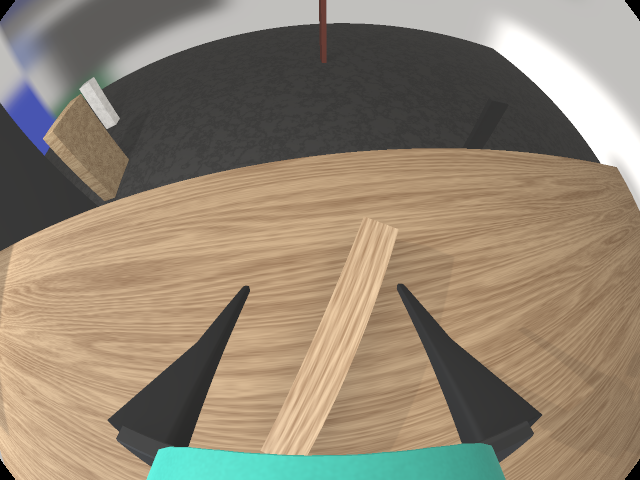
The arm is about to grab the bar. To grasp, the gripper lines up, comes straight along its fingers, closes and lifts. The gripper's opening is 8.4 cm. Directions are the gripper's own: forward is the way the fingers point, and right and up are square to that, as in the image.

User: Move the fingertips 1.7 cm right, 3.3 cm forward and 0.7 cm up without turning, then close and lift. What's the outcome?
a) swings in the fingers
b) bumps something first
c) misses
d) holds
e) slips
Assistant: c

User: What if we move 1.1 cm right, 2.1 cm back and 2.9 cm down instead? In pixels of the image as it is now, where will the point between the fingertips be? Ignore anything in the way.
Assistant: [344, 352]

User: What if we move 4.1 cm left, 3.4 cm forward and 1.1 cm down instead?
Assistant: [265, 277]
